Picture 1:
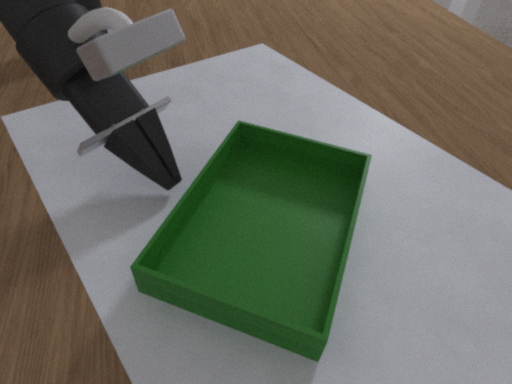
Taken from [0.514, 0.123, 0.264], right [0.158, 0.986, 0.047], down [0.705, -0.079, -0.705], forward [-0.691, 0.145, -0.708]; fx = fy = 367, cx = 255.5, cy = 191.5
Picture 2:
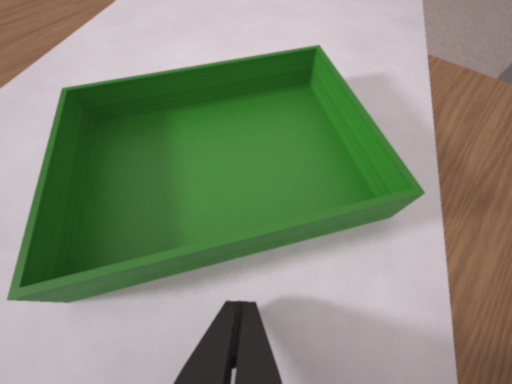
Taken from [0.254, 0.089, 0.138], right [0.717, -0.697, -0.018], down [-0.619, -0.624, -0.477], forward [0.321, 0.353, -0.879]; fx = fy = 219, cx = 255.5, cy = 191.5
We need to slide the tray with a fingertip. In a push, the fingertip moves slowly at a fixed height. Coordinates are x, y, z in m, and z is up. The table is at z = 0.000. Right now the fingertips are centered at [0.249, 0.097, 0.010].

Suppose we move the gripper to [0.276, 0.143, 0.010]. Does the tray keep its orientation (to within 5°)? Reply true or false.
true
